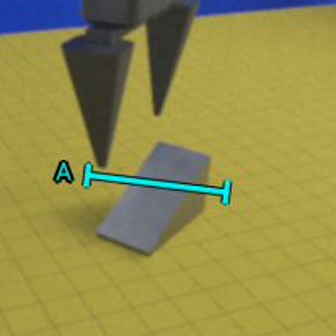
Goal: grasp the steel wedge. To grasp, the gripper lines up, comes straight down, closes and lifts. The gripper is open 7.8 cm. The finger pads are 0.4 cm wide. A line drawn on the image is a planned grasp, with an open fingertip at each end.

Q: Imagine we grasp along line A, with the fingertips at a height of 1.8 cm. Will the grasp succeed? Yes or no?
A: Yes
